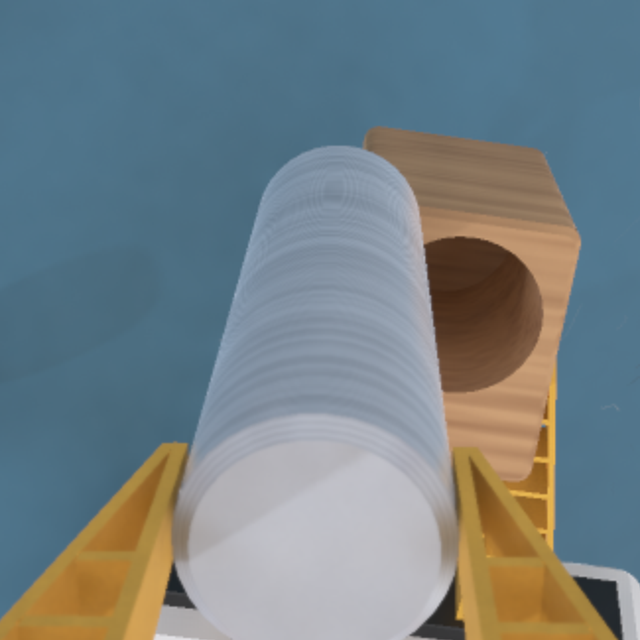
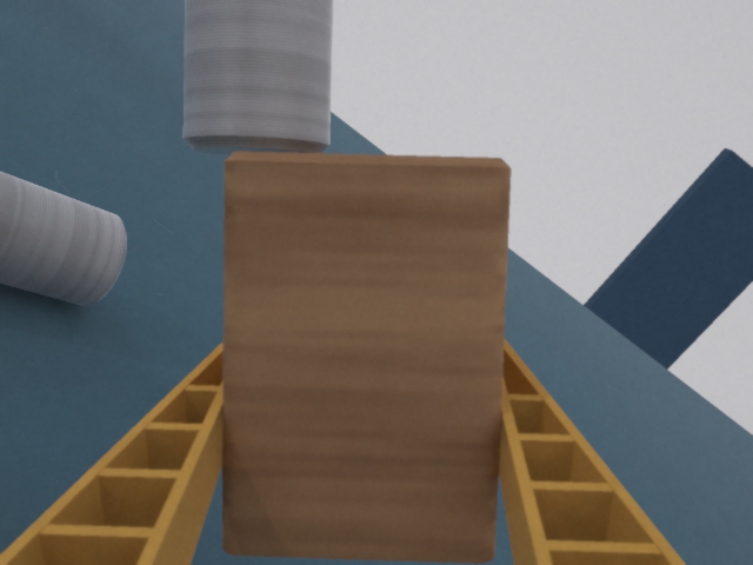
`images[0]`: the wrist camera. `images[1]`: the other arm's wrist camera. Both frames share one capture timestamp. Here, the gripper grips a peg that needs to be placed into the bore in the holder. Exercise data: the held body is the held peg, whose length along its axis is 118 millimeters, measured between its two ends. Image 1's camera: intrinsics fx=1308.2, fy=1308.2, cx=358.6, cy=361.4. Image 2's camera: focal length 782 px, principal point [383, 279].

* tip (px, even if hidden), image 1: [339, 222]
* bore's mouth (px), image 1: [458, 316]
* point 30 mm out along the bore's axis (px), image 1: [468, 381]
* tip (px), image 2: [257, 152]
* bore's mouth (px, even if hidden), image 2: [377, 165]
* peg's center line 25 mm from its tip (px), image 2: [259, 29]
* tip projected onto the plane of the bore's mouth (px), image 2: [257, 166]
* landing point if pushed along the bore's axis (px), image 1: [339, 217]

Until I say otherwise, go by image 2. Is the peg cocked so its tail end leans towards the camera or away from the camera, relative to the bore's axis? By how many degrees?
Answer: away, 1°

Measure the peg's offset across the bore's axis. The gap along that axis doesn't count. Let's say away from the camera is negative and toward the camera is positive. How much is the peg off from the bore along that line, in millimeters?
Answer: -19.0 mm

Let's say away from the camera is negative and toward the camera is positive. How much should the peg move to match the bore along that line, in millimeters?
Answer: +19.0 mm

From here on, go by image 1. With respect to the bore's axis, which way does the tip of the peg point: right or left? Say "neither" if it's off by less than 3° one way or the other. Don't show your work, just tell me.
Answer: neither
